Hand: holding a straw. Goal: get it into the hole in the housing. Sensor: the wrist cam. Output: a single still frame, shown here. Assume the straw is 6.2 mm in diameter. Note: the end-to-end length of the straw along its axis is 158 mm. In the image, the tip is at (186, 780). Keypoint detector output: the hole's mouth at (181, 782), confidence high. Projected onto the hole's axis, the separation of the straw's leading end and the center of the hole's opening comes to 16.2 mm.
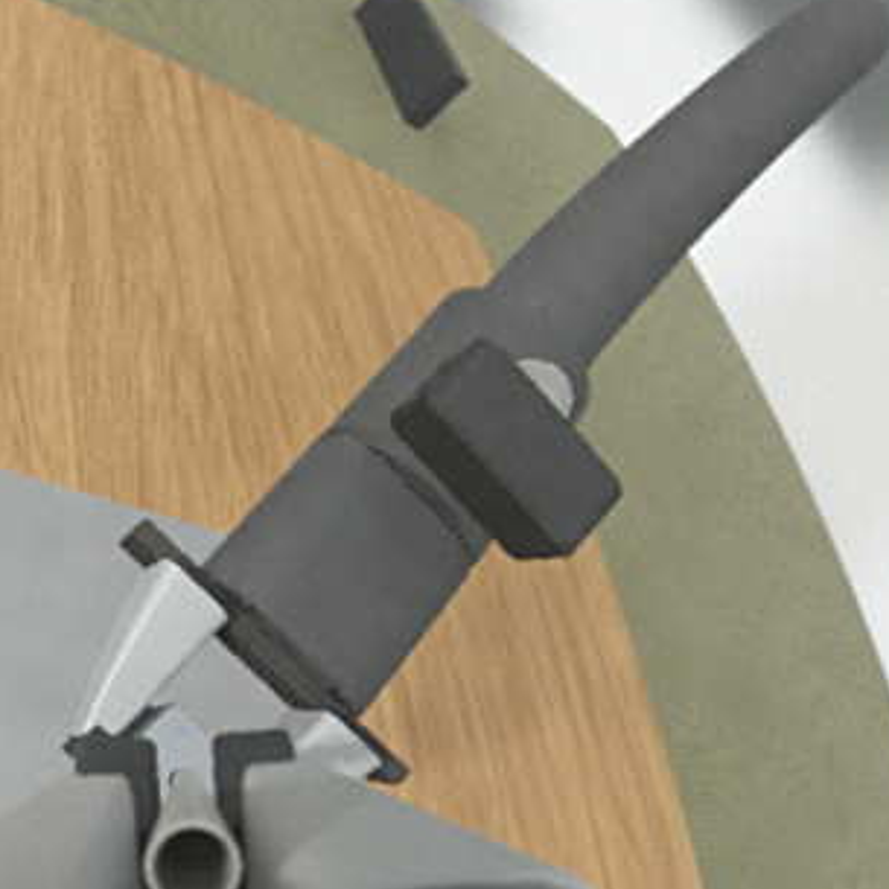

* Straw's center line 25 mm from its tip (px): (186, 784)
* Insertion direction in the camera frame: [-0.39, 0.25, 0.89]
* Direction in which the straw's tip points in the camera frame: [-0.04, 0.22, 0.97]
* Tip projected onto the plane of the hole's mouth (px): (162, 780)
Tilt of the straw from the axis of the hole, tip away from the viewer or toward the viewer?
Away
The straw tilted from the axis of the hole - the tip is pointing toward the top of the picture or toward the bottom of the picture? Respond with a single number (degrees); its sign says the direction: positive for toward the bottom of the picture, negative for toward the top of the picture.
-2
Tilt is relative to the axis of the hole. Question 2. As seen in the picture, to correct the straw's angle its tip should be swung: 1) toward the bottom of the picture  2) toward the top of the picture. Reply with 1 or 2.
1
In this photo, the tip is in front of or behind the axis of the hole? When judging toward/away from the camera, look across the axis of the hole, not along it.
In front
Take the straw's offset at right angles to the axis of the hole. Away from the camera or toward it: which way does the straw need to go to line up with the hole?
away
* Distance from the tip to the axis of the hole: 5 mm
